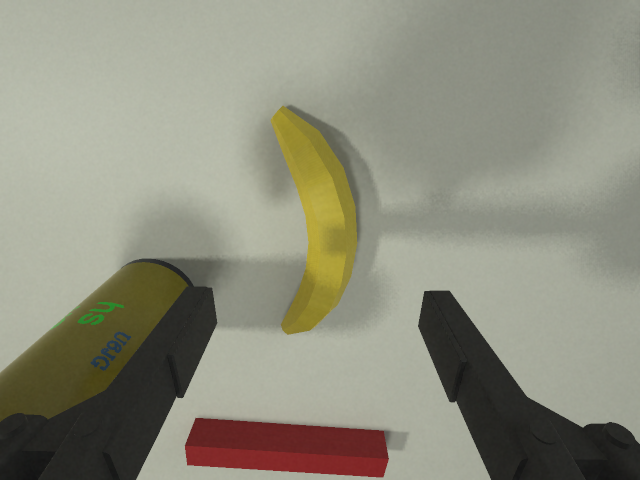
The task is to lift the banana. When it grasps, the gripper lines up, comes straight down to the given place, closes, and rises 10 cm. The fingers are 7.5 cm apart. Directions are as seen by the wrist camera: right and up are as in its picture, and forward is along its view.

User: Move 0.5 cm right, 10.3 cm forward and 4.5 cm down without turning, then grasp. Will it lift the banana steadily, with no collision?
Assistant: No.
